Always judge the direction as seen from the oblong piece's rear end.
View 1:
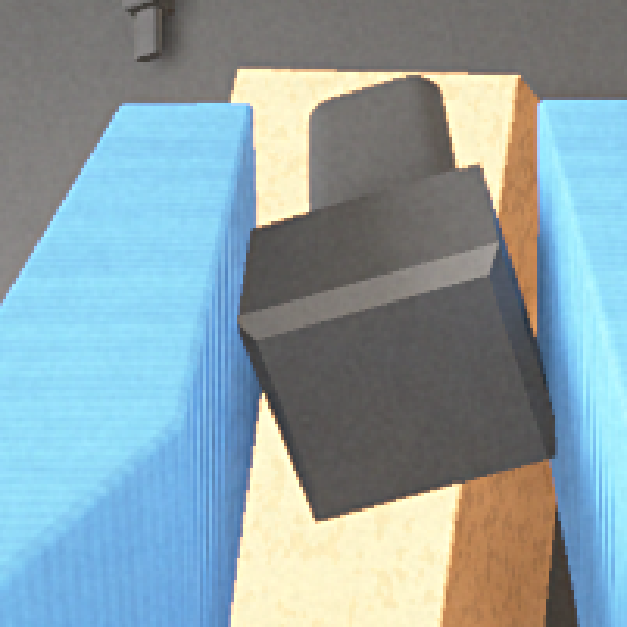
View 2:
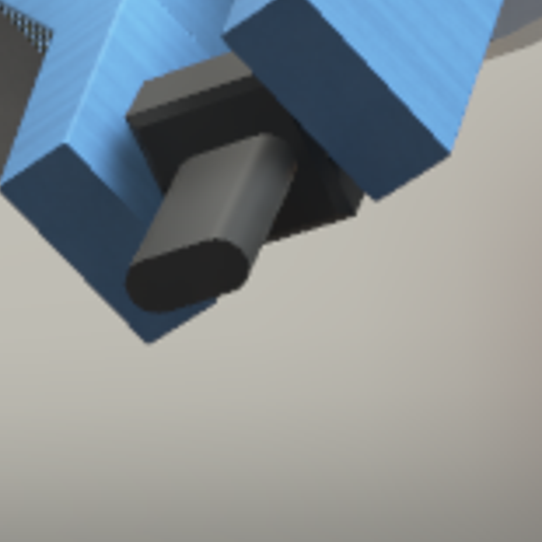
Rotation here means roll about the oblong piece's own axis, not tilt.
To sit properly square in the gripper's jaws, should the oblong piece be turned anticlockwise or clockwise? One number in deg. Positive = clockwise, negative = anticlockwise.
16
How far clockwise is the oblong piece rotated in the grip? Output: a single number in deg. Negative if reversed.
-16
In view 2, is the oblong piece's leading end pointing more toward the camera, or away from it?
toward
